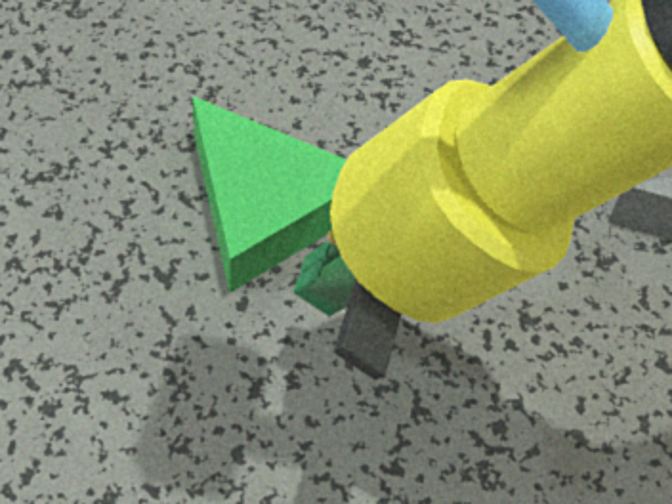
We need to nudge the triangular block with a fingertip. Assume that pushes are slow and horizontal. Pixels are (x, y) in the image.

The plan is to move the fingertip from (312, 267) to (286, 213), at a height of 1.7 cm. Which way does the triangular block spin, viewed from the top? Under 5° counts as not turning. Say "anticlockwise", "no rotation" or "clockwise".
no rotation
